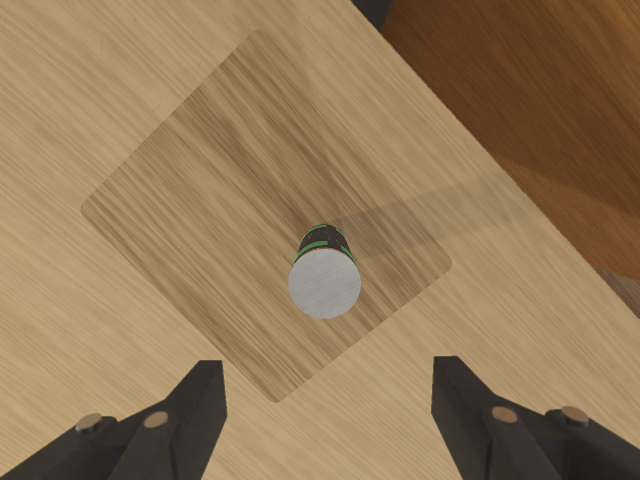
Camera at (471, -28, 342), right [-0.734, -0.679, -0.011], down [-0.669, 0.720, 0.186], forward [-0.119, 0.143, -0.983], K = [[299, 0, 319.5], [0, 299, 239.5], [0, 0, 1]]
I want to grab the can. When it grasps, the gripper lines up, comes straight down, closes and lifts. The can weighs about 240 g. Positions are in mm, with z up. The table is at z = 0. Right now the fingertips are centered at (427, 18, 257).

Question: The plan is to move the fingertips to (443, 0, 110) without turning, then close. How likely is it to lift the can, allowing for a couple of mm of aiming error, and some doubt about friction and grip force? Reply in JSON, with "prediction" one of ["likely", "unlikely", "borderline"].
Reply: {"prediction": "unlikely"}

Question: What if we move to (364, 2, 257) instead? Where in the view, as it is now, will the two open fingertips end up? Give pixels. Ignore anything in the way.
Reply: (398, 472) and (596, 469)

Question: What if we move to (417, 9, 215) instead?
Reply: (282, 327) and (428, 324)

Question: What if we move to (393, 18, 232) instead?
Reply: (307, 398) and (466, 395)

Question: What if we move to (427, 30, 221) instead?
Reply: (234, 351) and (383, 349)
